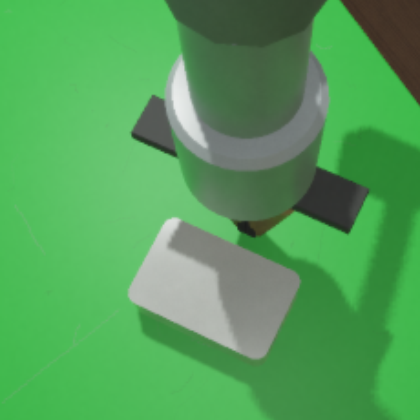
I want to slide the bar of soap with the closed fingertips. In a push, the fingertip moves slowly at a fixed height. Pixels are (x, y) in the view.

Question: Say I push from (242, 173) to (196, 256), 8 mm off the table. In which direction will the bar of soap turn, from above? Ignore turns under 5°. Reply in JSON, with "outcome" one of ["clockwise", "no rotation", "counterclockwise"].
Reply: {"outcome": "counterclockwise"}
